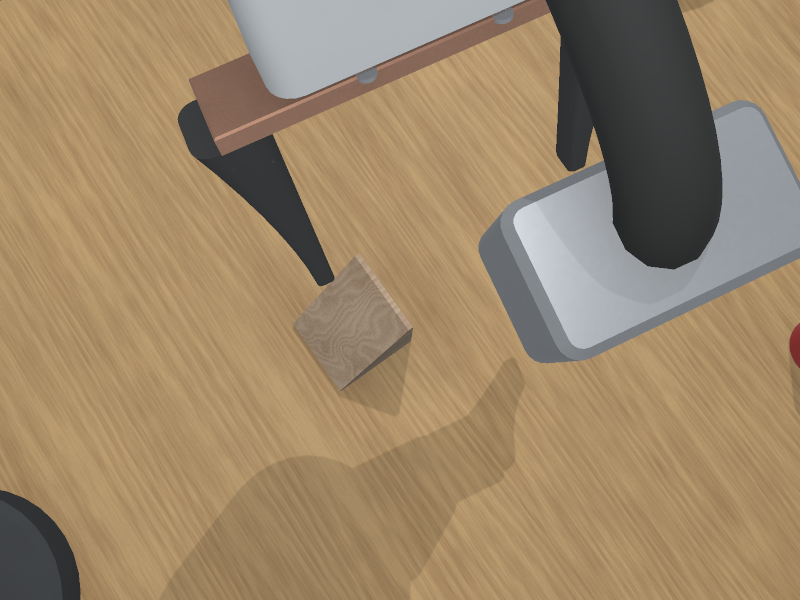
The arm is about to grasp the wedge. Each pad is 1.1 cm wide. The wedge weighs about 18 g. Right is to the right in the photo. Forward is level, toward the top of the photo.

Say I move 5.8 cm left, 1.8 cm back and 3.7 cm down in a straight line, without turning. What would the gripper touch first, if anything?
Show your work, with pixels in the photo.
Path of the gripper's tip: (447, 215) to (282, 291)
Height above the table: 8.6 cm to 4.9 cm
Nothing is in the way.
Answer: Nothing
